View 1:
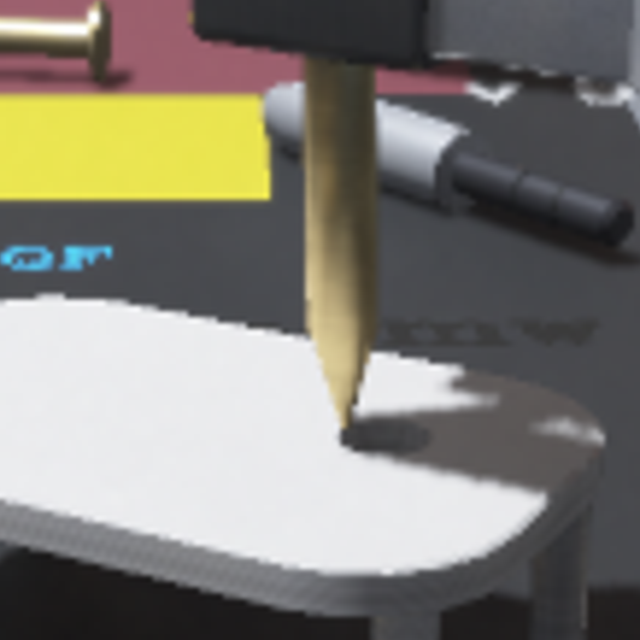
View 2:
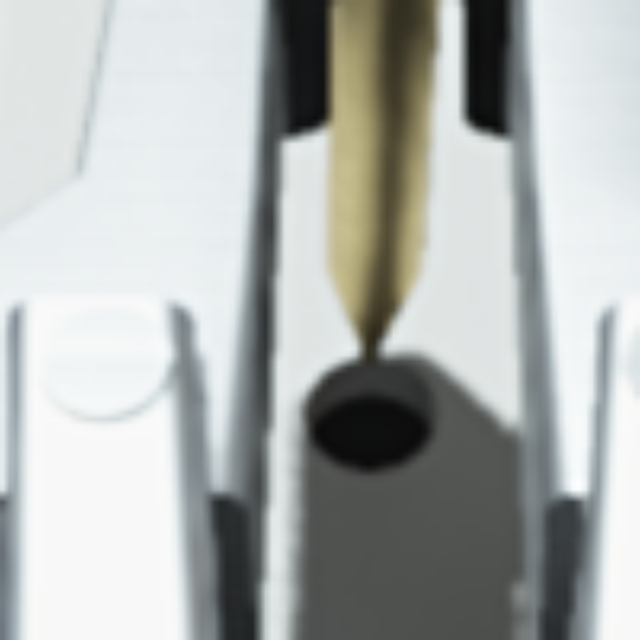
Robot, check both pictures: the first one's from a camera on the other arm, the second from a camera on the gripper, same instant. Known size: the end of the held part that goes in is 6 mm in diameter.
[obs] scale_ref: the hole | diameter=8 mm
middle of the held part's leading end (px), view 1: (345, 426)
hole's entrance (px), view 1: (384, 436)
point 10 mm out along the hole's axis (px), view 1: (386, 324)
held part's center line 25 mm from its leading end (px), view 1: (340, 133)
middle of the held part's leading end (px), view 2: (369, 358)
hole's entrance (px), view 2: (370, 412)
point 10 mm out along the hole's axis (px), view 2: (368, 309)
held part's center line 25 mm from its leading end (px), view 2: (383, 63)
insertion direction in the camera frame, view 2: [0.00, 0.76, 0.65]
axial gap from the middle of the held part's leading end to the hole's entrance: 0.2 mm
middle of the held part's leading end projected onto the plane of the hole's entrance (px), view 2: (369, 359)
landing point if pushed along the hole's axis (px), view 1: (345, 428)
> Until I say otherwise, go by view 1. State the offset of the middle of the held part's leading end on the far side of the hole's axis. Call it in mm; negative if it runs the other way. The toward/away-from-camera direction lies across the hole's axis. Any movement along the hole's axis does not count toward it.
1.6
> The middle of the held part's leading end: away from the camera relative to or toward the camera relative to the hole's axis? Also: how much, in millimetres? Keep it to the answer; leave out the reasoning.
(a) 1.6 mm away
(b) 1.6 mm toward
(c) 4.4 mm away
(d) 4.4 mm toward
a
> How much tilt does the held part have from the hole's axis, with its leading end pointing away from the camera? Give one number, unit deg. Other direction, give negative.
-3
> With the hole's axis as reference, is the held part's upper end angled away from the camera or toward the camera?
away
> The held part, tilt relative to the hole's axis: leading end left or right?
right
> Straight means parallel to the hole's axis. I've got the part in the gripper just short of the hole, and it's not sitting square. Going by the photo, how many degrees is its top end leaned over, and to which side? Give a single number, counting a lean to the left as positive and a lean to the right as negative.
2°
